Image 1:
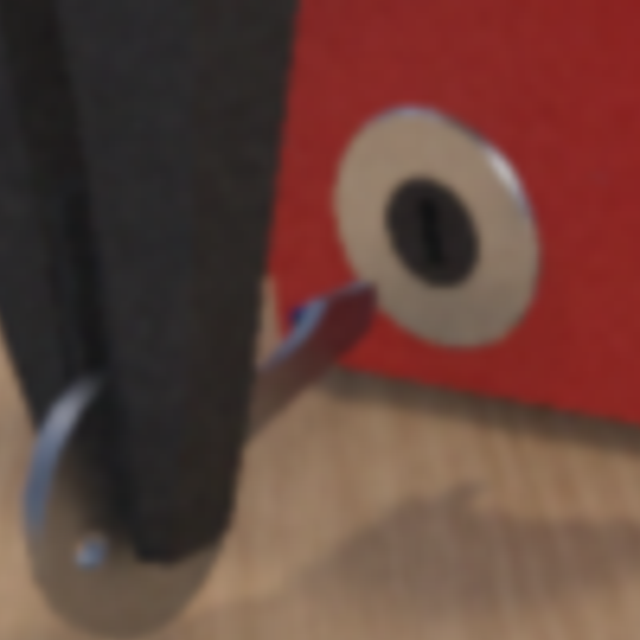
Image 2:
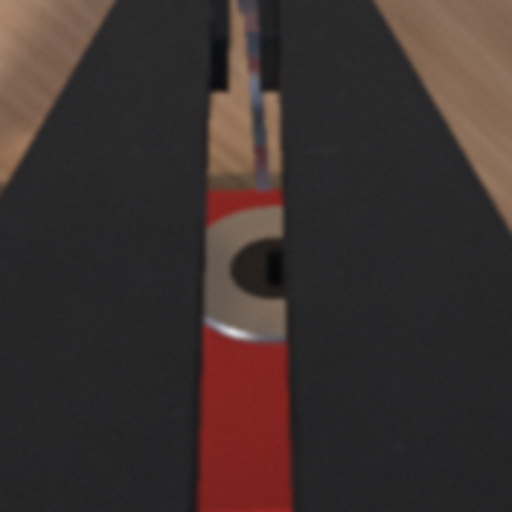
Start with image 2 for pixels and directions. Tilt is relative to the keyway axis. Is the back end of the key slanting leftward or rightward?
It slants leftward.

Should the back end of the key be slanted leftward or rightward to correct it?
It should be slanted rightward.

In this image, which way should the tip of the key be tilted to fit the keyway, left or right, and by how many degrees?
Left, 2.5 degrees

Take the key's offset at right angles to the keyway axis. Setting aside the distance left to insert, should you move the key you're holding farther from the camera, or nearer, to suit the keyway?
Nearer

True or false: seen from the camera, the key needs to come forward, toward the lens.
True

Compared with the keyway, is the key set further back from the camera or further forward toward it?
Further back

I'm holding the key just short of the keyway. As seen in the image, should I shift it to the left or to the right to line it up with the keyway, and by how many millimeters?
To the right, 1.4 mm

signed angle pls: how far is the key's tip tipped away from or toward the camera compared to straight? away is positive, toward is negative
-8.0°
